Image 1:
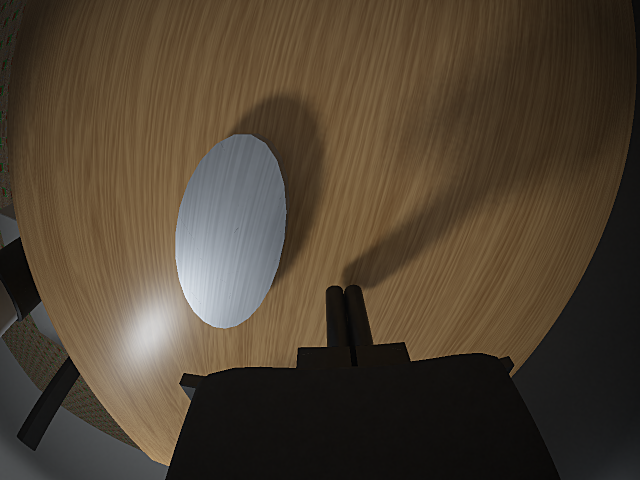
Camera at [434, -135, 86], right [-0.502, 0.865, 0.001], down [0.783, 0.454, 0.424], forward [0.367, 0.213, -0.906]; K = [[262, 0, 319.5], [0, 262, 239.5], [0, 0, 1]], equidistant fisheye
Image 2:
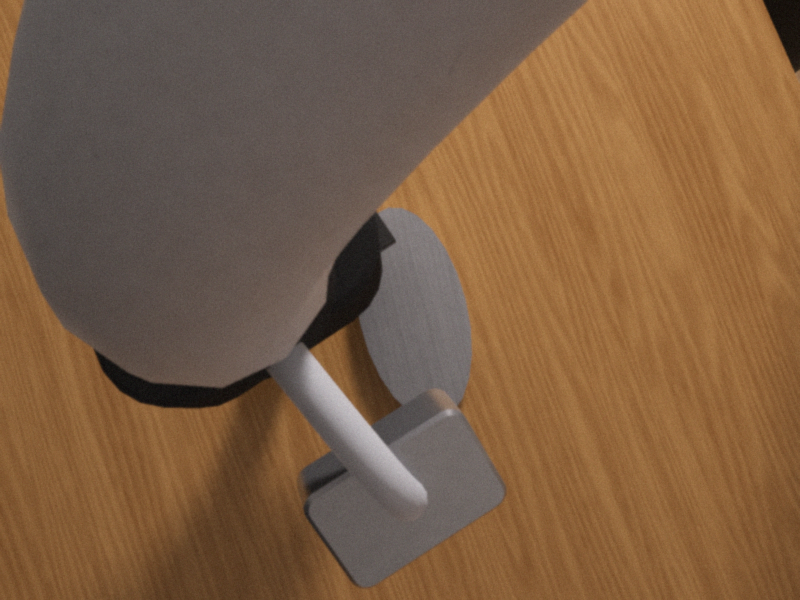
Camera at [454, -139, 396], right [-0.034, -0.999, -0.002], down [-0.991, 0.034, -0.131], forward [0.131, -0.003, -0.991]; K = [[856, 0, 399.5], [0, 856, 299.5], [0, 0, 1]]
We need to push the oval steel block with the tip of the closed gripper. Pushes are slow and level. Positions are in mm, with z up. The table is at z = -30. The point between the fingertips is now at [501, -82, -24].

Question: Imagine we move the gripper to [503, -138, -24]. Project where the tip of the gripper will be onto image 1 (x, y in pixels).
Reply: [244, 252]

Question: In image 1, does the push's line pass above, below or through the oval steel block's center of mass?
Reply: Through it

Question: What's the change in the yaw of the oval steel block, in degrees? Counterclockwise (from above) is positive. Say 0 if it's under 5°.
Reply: 0

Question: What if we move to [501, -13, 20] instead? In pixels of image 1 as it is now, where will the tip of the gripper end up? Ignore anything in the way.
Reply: [456, 390]
